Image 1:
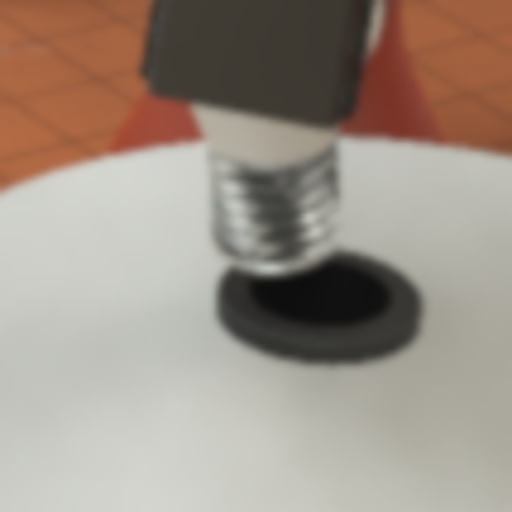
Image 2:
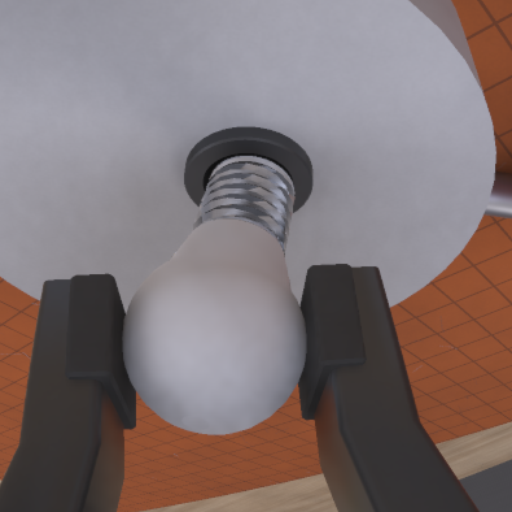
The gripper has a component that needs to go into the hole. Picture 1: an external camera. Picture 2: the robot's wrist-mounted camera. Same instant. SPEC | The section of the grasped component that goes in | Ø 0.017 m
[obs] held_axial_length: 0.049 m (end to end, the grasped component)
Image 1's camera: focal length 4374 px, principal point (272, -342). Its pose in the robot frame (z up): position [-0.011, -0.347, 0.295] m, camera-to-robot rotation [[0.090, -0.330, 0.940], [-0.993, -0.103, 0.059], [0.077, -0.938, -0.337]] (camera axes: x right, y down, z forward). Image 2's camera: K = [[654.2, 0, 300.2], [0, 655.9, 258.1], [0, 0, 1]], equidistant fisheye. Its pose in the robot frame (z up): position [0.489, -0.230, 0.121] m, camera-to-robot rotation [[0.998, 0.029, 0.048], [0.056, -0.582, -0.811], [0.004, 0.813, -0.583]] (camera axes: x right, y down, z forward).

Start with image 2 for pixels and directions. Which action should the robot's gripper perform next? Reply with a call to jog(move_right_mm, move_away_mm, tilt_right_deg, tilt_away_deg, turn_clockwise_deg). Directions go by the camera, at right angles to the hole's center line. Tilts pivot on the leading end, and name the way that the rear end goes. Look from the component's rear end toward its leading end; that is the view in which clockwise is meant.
jog(-0.8, 6.4, 8, 5, 0)
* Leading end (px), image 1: (275, 239)
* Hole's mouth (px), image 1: (320, 292)
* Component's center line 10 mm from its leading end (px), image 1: (272, 173)
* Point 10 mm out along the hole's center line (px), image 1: (326, 222)
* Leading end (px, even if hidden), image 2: (252, 187)
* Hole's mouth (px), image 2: (248, 185)
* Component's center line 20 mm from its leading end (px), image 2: (232, 267)
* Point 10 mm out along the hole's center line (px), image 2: (245, 223)
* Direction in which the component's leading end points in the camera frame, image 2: [0.12, -0.74, 0.66]
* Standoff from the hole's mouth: 0.63 cm
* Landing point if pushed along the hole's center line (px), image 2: (253, 163)
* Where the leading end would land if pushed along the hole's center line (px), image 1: (271, 282)
